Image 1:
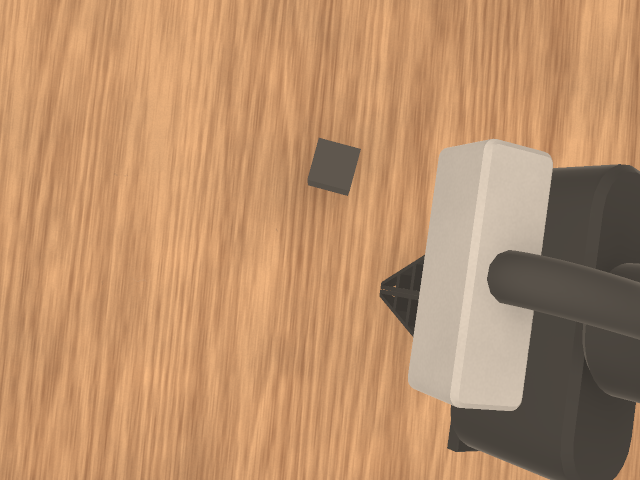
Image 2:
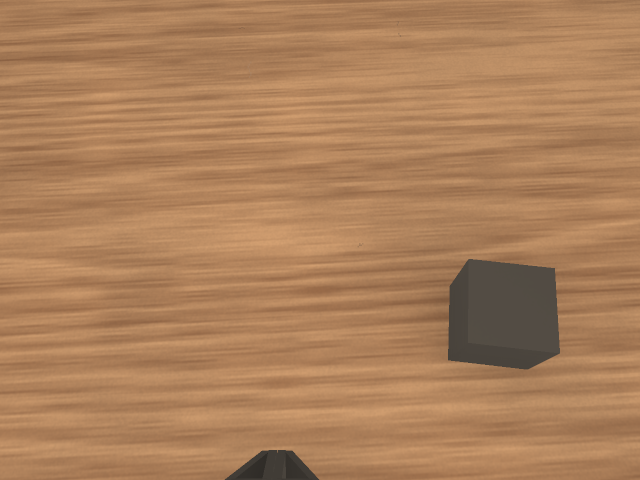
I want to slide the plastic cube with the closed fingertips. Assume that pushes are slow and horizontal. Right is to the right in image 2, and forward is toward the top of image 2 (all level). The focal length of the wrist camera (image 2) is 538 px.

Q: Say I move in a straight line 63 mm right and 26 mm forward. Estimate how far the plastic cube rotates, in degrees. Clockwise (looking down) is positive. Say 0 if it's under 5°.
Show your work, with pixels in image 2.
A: The push goes from (277, 463) to (524, 353).
In image 2, it goes mostly right.
The center of mass is at (499, 316). Projected to the push's height, it's at (491, 322).
The push's line passes below the center of mass.
Pushing right, below the center of mass, turns it counterclockwise.
Answer: -20
